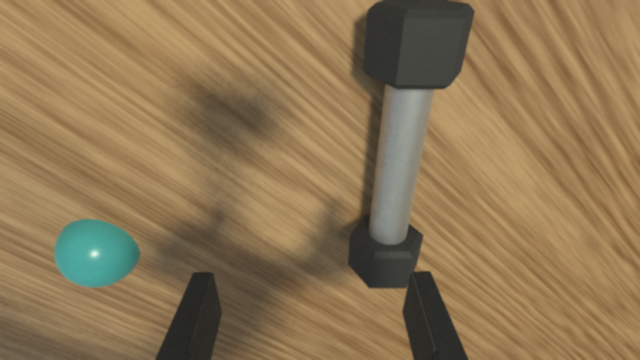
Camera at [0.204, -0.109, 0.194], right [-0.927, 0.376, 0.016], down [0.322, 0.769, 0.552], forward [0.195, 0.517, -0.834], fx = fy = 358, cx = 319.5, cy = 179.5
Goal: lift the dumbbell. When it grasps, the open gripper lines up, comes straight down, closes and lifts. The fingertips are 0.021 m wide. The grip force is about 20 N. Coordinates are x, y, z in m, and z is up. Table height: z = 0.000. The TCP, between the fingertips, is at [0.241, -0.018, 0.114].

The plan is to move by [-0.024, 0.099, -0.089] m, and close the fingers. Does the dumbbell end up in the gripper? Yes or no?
No

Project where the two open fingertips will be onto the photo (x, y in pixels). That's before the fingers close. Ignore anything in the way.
[356, 265] and [449, 265]
